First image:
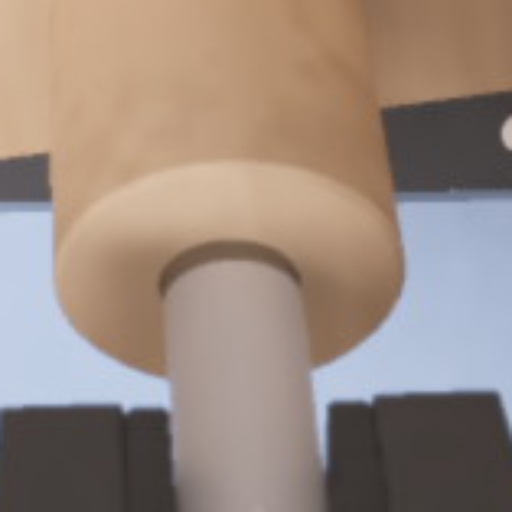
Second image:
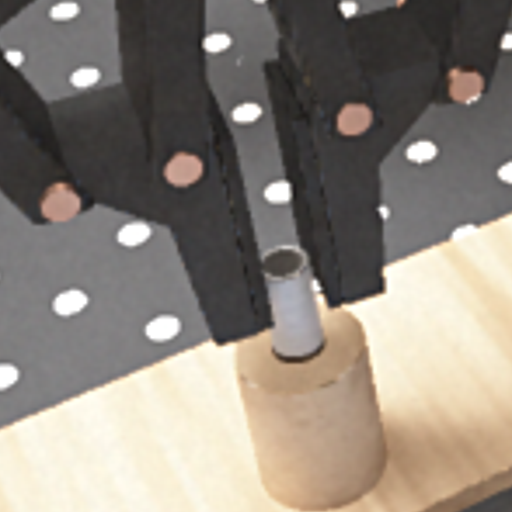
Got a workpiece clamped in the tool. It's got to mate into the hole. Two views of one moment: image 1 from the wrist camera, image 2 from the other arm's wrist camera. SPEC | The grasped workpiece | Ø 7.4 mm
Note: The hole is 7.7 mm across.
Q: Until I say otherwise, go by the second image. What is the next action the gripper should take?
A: It's lined up and straight, so push it straight in.
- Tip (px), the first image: (232, 304)
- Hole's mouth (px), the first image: (229, 284)
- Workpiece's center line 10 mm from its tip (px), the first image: (249, 477)
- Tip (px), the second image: (298, 338)
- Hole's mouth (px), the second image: (298, 344)
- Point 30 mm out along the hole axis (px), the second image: (264, 181)
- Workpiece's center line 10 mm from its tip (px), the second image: (287, 285)
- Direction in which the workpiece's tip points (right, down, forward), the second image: [0.07, 0.81, 0.58]
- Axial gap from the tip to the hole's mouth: 0.0013 m
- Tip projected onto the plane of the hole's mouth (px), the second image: (299, 344)
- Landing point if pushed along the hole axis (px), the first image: (231, 284)
